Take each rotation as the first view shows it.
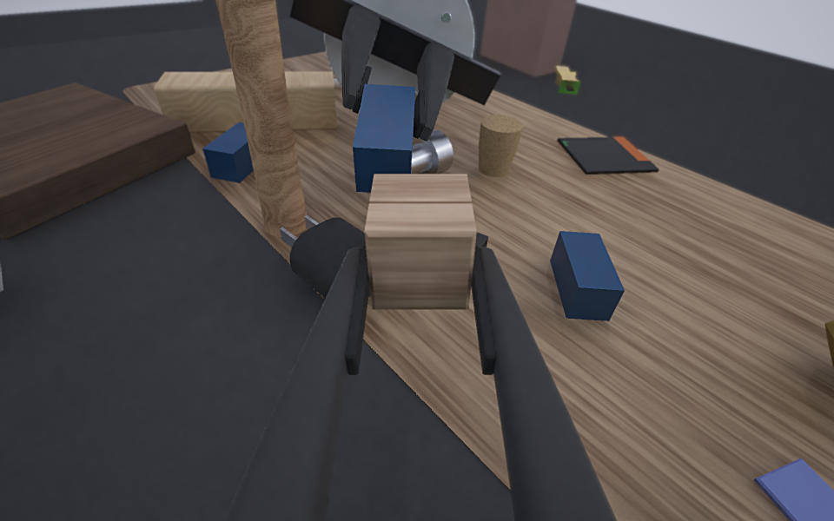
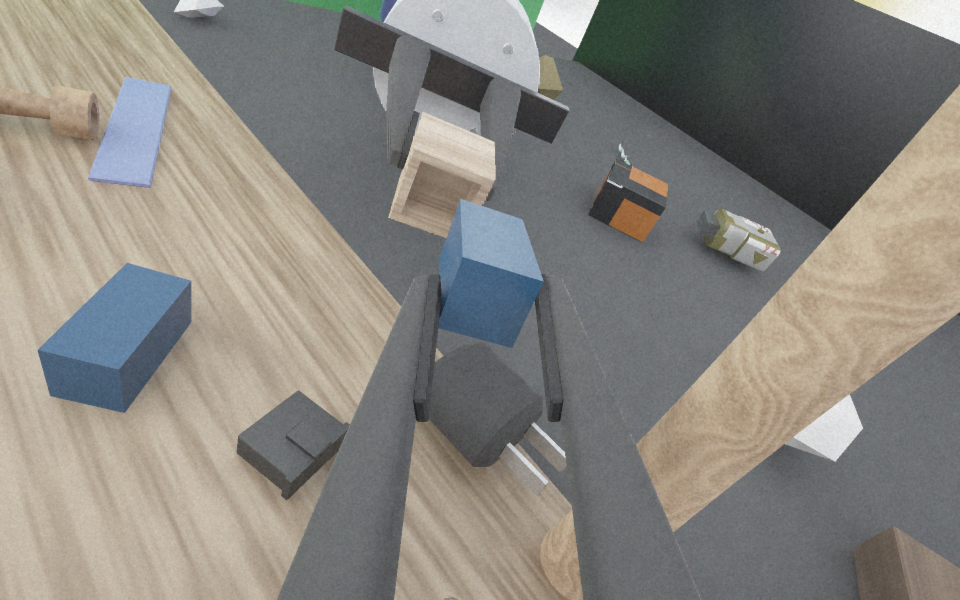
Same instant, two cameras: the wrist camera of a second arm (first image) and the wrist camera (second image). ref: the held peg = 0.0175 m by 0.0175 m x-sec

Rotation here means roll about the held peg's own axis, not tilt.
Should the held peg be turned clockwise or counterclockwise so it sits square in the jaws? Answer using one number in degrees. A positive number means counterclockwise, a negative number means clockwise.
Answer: -20

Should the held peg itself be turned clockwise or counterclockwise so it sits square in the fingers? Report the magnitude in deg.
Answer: Clockwise, 20°
